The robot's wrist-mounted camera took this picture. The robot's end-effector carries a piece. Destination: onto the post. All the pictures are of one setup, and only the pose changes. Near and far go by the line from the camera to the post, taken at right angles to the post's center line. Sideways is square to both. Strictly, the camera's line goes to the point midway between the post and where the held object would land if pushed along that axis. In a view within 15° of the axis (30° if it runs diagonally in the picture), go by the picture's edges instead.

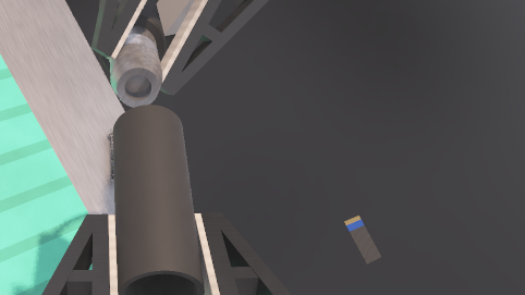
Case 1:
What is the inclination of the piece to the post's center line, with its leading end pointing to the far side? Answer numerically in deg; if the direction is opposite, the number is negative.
-14.8
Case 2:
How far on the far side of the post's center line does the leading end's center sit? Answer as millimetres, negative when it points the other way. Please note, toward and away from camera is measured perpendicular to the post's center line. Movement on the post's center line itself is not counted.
3.8

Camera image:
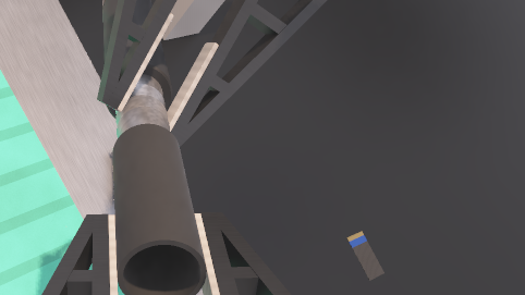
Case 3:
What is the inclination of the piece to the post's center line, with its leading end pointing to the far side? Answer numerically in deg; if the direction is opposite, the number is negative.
0.0
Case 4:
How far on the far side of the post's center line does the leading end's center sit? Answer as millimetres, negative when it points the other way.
0.0

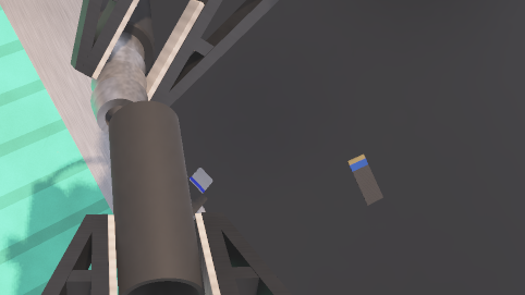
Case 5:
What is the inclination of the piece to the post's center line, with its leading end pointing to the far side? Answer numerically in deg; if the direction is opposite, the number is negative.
-9.5
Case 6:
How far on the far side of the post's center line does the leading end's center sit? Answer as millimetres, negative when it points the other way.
1.5

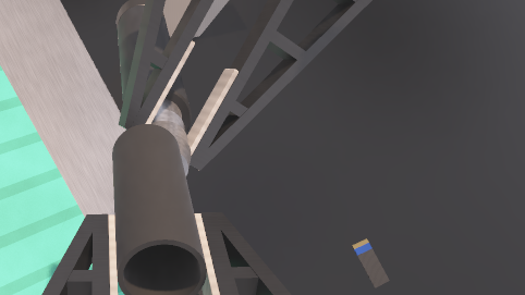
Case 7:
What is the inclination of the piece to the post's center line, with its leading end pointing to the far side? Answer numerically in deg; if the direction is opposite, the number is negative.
0.1
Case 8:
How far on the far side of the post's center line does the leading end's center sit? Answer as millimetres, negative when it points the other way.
-7.5

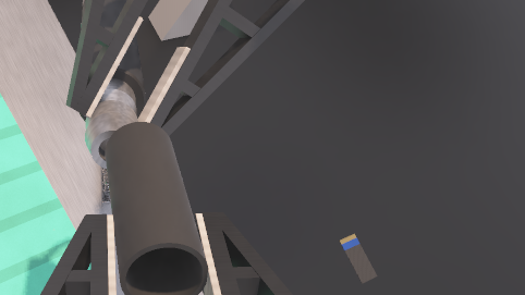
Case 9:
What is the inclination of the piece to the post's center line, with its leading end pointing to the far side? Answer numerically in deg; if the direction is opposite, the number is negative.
-1.7

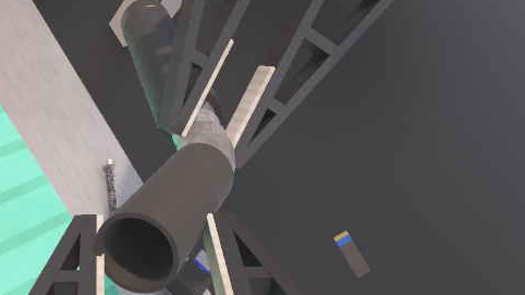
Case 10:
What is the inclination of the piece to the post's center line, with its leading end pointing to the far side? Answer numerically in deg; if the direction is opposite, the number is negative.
22.4
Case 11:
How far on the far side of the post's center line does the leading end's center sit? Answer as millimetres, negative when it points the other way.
-2.8

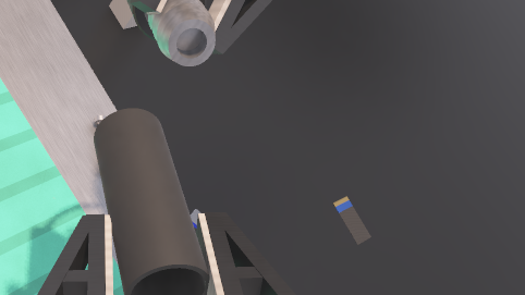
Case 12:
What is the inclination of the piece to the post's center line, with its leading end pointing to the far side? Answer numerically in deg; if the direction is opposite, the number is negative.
-12.4
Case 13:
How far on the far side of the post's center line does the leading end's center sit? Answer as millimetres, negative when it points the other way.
13.4

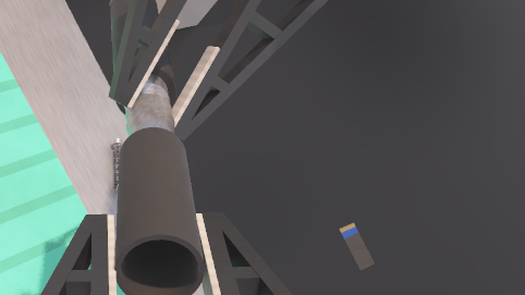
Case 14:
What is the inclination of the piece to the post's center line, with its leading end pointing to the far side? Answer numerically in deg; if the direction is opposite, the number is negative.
3.7
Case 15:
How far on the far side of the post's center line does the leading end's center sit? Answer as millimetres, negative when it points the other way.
-5.8
